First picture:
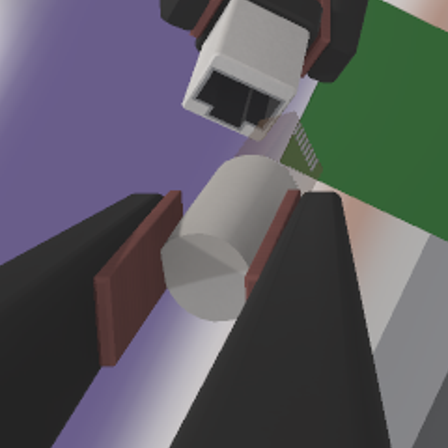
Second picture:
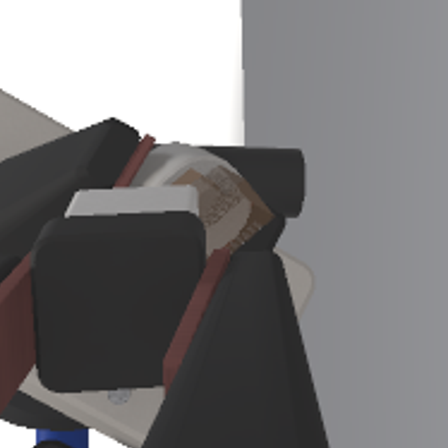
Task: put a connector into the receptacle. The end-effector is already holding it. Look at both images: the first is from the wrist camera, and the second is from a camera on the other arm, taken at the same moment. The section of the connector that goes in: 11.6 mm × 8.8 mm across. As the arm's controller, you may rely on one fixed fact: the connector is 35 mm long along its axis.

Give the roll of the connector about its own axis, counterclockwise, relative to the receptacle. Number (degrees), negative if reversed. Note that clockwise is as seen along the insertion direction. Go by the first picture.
-35
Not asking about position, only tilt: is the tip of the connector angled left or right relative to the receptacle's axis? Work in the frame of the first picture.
Right
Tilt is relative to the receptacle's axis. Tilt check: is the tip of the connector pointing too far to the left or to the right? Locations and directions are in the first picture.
right
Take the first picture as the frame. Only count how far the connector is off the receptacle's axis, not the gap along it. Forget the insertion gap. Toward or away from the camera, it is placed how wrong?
Too far away from the camera
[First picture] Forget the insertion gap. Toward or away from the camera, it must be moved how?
Toward the camera
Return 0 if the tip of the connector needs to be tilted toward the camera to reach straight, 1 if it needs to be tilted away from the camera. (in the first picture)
0
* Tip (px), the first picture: (292,144)
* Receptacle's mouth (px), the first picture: (238,99)
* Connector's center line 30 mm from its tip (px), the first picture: (222,255)
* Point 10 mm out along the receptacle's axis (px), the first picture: (226,142)
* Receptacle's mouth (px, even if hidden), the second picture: (138,242)
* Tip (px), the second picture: (226,227)
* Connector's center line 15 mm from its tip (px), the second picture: (200,208)
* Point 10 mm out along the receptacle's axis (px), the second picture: (145,219)
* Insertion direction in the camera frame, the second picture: [0.11, 0.14, -0.98]
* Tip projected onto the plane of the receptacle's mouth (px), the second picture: (225,237)
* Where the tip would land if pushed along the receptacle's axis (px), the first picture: (296,126)
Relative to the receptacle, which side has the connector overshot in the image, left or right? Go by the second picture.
Right
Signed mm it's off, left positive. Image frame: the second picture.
-10.6 mm
